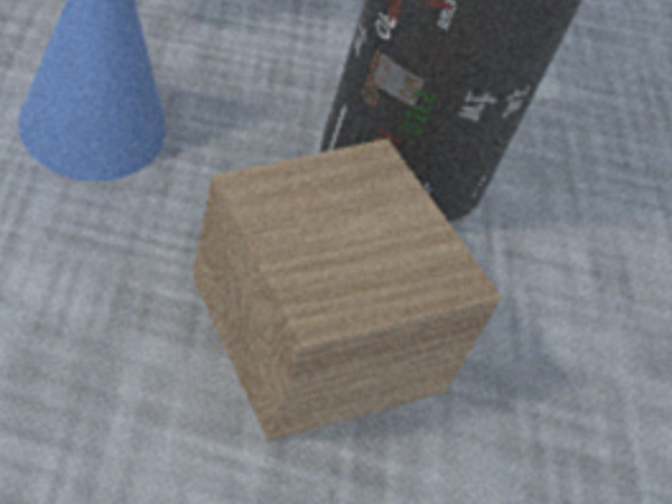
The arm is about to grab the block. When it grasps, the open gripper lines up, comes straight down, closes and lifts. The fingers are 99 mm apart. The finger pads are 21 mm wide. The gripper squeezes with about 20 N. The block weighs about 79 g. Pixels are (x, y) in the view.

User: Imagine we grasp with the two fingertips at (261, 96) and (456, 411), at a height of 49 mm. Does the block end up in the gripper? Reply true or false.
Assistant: false
